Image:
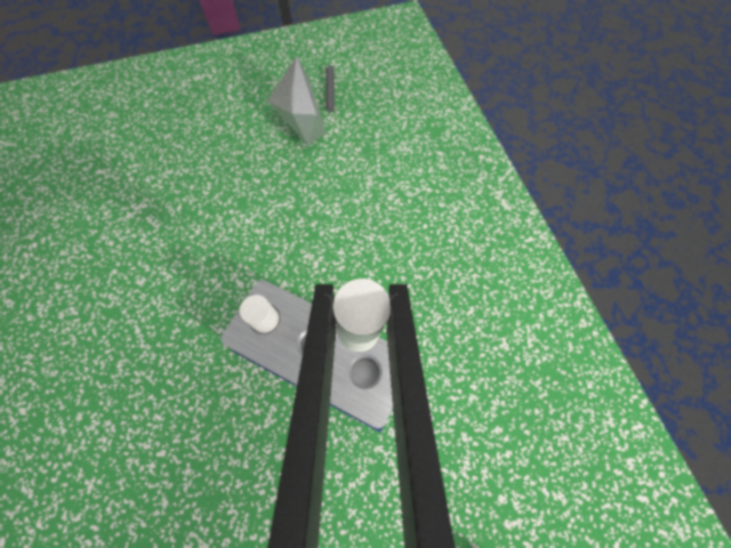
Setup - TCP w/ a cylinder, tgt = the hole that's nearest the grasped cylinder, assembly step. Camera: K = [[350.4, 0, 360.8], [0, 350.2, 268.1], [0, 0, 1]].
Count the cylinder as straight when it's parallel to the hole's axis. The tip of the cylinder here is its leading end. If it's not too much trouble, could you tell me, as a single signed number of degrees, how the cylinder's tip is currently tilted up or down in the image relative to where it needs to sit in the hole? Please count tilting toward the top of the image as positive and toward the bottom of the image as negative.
+2°
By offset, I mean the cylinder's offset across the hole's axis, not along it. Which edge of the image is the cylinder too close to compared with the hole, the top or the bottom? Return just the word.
top
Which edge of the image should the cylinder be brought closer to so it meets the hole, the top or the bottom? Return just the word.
bottom
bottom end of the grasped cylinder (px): (358, 330)
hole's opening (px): (365, 371)
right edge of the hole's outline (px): (379, 371)
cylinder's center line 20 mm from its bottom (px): (360, 319)
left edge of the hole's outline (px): (351, 371)
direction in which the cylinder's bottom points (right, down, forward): [-0.04, 0.34, 0.94]
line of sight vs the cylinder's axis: 10°
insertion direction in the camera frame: [0.00, 0.38, 0.92]
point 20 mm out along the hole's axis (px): (365, 367)
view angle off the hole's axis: 6°
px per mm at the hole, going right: 1.7
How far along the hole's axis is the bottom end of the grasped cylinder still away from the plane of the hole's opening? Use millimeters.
Unclear when looking along the axis: roughly 62 to 84 mm. A side view would settle it.
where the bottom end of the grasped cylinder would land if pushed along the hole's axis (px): (359, 358)
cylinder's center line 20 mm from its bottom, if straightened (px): (357, 317)
